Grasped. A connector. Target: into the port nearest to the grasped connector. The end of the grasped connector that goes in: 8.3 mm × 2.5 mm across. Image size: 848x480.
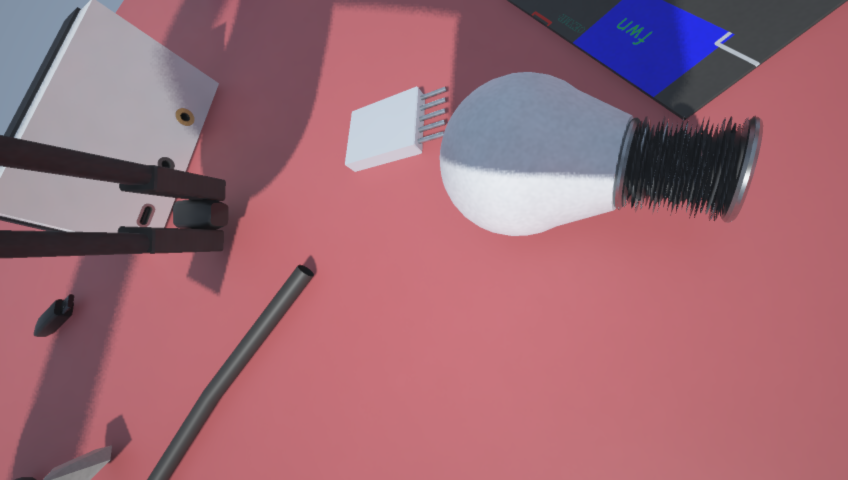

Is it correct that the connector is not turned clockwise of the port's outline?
Yes
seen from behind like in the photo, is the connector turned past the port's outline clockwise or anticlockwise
anticlockwise
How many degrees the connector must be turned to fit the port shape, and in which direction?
16° clockwise
